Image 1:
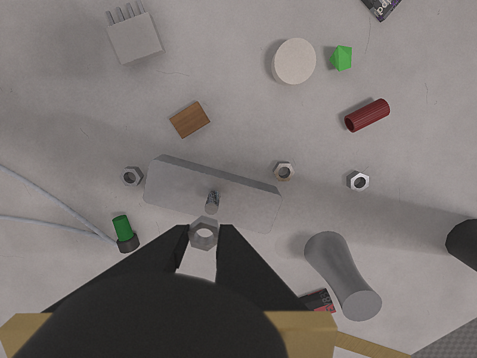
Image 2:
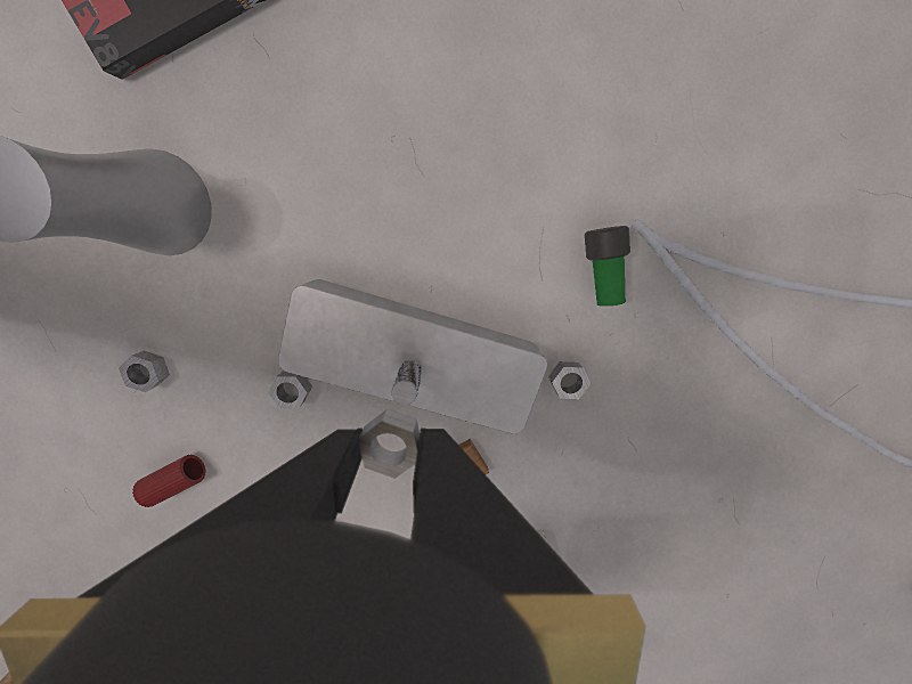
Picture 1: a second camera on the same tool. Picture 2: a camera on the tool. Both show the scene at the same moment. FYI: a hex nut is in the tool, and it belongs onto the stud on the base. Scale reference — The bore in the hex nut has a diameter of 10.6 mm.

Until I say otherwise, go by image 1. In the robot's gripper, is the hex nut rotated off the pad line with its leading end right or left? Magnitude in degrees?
3° left
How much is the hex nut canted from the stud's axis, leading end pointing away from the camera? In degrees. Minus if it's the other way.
1
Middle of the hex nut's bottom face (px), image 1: (205, 229)
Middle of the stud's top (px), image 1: (211, 209)
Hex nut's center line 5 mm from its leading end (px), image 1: (204, 233)
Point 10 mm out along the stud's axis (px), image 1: (209, 215)
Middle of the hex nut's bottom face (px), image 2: (393, 435)
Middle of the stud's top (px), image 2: (404, 393)
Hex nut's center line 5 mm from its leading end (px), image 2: (390, 444)
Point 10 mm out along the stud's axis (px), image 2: (401, 404)
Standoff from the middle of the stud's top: 30.3 mm
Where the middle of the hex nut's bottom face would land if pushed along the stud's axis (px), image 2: (404, 397)
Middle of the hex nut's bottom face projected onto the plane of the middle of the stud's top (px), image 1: (210, 207)
